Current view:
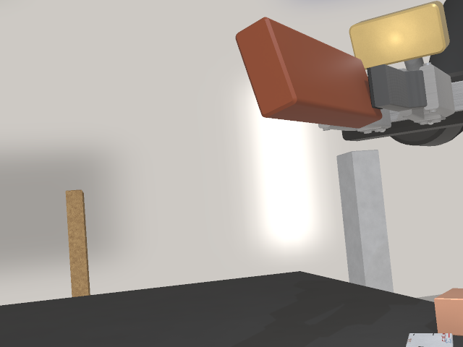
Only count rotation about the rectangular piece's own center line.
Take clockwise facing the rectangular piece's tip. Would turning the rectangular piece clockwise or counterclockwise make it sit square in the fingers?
clockwise
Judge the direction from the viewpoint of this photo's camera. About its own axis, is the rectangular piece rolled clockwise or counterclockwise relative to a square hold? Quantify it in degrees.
14° counterclockwise
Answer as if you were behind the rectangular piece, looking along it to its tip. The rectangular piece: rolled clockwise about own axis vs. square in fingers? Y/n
yes
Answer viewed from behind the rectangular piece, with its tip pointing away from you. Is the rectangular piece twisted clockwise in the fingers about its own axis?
yes
